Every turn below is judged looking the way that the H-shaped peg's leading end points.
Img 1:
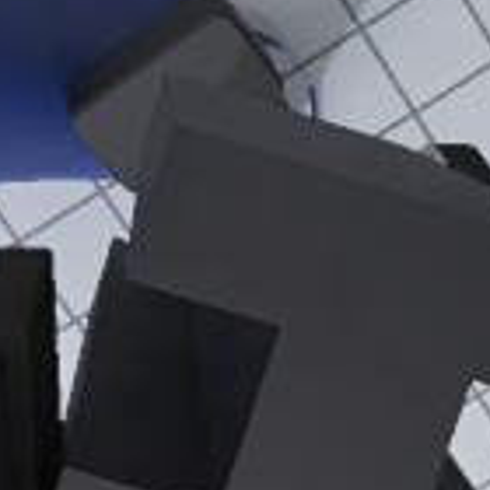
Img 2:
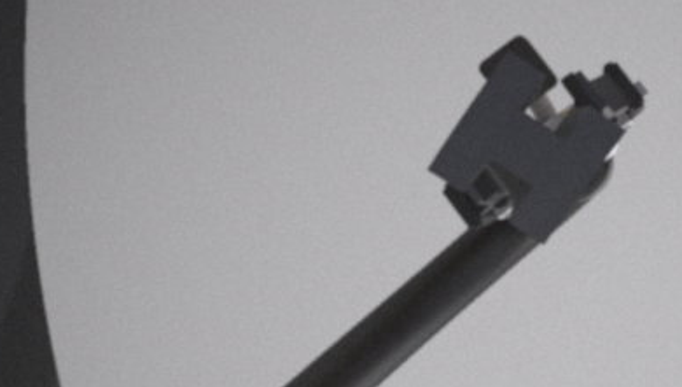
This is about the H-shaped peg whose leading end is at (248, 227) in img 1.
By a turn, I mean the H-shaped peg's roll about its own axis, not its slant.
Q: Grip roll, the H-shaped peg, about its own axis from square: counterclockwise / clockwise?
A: Clockwise

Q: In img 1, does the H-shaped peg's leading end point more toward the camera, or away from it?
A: Away
